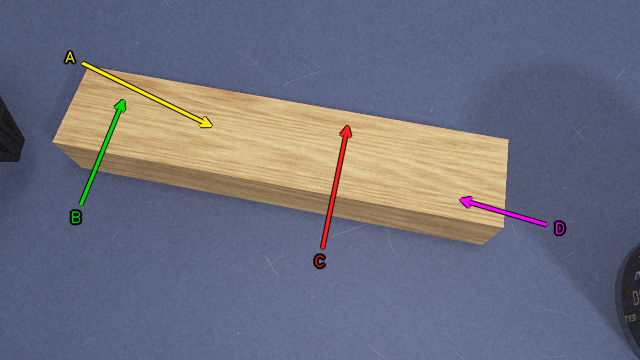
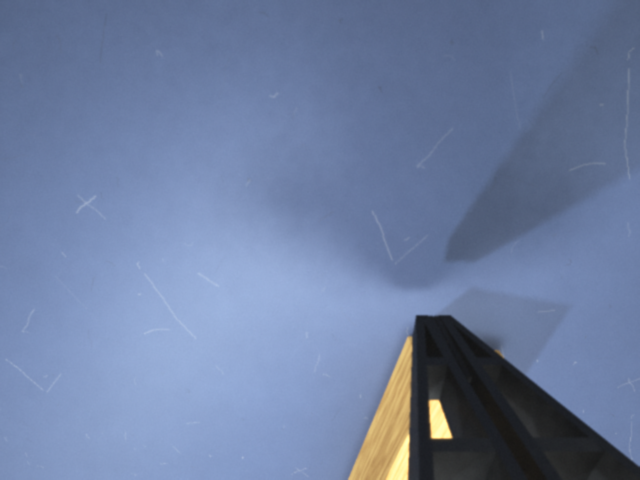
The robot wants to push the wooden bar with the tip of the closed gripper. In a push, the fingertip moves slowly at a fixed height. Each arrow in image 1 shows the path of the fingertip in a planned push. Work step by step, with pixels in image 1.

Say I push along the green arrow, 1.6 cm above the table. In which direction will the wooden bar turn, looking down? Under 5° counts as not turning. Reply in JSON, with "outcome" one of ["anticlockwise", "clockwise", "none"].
Center of mass: (282, 154)
Path: (81, 204) to (122, 101)
Looking along the push, its line passes 8.1 cm left of the center of mass.
Pushing on the left turns it clockwise.
Answer: {"outcome": "clockwise"}
